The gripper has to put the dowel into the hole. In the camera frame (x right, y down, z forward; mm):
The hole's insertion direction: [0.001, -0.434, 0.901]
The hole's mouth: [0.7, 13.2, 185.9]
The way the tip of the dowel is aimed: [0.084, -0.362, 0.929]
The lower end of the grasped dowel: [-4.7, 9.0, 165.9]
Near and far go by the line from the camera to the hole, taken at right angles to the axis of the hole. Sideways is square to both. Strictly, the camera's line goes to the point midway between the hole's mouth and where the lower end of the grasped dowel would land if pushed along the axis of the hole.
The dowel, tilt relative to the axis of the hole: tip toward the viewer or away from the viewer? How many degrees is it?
away, 4.3°
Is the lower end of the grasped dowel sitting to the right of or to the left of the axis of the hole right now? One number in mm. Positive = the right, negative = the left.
-6
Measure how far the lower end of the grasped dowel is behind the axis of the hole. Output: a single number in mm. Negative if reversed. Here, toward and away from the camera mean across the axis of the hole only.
-12
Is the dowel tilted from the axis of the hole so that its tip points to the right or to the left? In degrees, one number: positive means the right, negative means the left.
4.8
